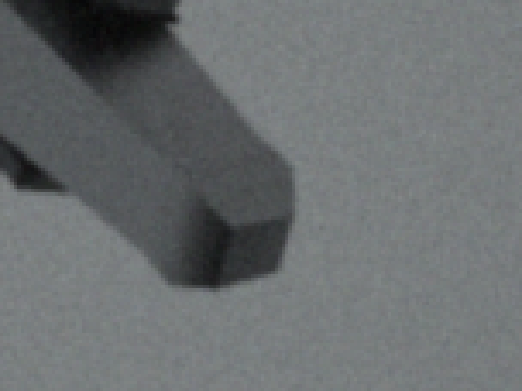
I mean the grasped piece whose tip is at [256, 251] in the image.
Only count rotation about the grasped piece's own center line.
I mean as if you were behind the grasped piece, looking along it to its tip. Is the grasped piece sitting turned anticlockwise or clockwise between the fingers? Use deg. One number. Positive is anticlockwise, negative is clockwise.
-17

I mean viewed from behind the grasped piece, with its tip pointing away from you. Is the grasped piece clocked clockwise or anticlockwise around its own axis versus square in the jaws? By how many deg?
17 degrees clockwise

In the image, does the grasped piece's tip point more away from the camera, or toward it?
toward
